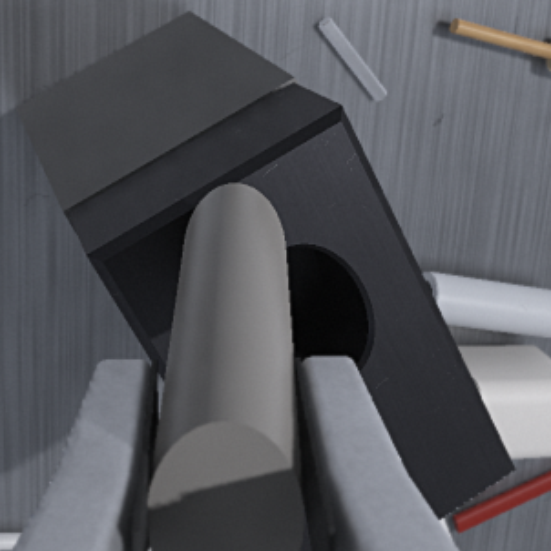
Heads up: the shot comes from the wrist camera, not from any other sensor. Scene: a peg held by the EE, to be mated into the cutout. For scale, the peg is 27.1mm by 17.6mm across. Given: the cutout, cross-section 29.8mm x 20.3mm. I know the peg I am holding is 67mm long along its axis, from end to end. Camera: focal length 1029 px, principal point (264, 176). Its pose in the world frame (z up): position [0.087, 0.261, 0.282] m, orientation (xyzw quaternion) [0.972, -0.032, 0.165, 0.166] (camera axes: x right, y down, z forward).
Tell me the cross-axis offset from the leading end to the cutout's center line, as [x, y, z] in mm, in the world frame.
[18.8, -18.8, 2.4]

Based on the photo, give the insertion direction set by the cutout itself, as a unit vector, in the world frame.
[0.04, -0.09, -1.00]

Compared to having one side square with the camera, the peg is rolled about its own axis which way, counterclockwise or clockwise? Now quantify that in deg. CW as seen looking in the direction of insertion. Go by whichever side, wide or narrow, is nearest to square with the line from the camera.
counterclockwise, 1.6°

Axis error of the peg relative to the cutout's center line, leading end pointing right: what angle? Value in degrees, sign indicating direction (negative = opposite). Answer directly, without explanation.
16.1

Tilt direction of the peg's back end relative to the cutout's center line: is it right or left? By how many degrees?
left, 16.1°

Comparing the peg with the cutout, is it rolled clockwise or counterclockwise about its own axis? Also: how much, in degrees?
clockwise, 26.7°

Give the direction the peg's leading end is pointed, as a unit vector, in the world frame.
[0.32, 0.04, -0.95]

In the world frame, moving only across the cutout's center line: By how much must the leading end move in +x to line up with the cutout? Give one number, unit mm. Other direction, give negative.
18.8

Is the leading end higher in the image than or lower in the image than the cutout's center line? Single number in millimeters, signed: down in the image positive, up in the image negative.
-18.2

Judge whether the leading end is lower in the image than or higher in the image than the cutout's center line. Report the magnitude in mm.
higher, 18.2 mm

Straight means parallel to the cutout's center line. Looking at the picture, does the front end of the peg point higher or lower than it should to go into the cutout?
higher

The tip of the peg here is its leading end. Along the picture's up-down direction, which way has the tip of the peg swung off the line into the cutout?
Upward

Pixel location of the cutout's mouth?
(316, 317)

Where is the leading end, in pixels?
(234, 256)

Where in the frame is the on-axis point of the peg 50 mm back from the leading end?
(228, 432)

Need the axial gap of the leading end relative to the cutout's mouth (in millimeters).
12.5 mm

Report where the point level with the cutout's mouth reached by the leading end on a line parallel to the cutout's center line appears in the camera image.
(216, 235)

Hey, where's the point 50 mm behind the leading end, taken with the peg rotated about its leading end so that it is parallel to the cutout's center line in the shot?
(339, 377)
